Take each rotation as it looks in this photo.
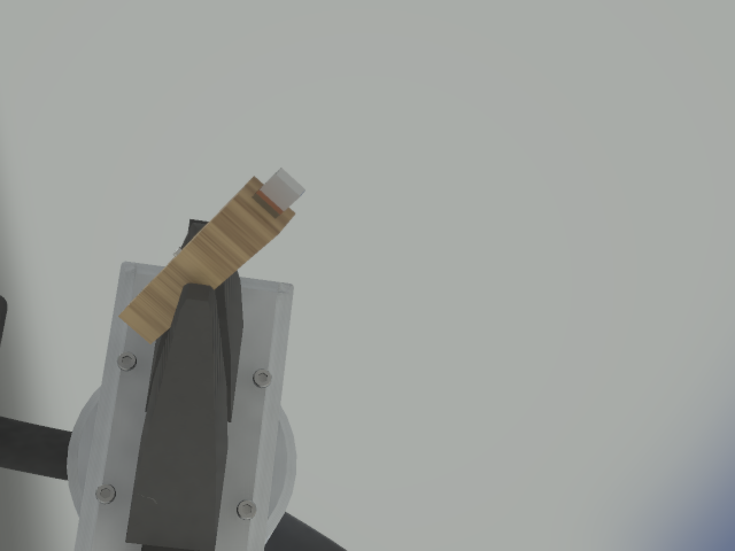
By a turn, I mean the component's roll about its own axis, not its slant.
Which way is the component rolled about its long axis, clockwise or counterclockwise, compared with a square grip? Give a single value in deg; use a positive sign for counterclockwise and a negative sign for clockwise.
-30.6
